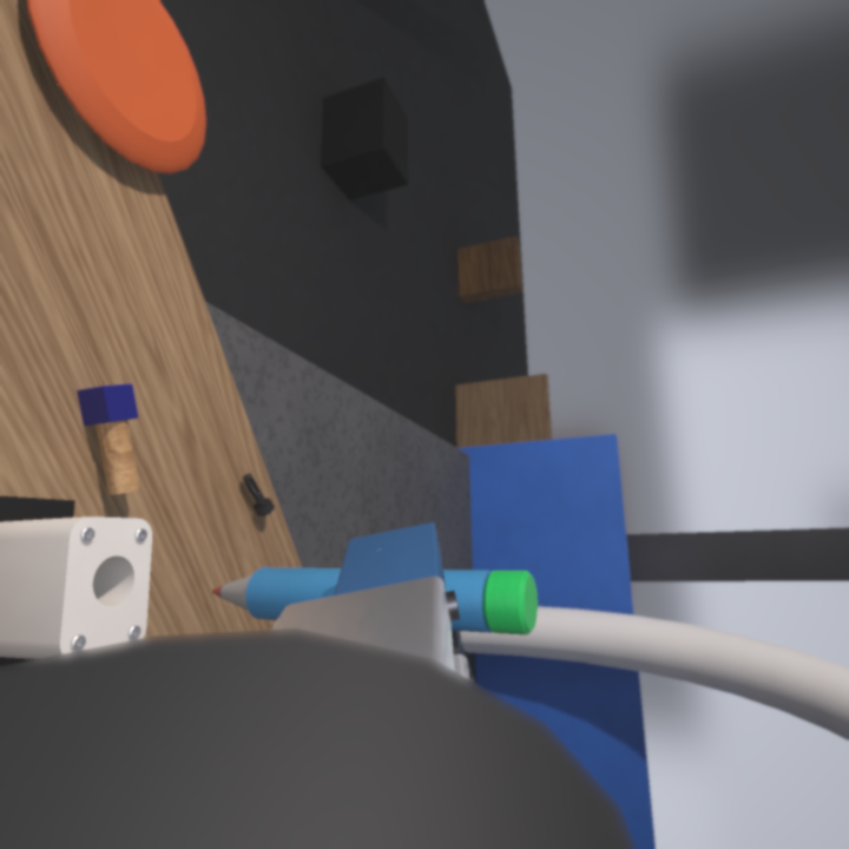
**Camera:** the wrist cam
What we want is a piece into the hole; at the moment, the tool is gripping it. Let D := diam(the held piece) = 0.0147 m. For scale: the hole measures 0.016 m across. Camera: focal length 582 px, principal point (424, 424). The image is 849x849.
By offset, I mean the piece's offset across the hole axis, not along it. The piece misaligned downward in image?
Yes
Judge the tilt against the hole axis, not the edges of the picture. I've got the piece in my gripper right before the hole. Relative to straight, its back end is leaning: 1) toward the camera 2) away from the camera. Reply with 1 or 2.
1
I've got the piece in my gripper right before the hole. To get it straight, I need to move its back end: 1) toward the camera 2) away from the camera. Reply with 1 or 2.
2
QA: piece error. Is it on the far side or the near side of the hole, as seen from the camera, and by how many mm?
Far side, 2.9 mm
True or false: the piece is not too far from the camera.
False
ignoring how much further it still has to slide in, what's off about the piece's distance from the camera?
it's too far
